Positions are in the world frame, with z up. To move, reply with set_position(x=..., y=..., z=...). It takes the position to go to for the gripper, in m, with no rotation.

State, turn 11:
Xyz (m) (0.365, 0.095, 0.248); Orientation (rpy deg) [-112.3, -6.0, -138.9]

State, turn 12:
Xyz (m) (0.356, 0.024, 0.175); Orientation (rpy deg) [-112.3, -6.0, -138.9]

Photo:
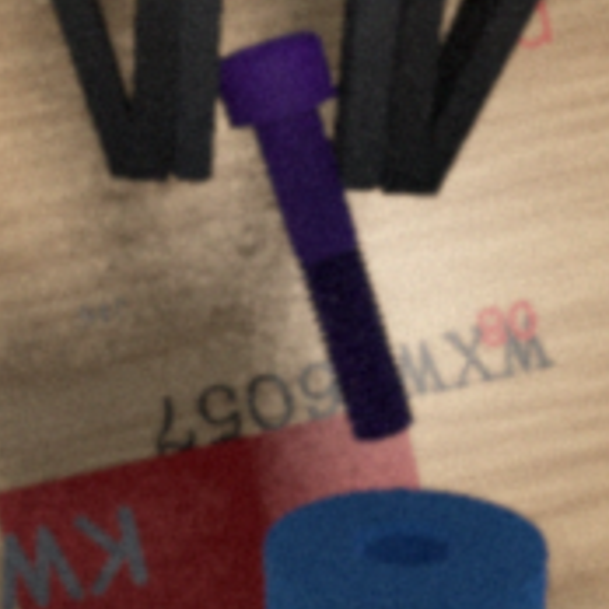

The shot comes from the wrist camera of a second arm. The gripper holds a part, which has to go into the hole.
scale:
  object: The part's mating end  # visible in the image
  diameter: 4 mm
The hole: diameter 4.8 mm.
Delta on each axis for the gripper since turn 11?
(-0.009, -0.071, -0.073)
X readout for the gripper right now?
0.356
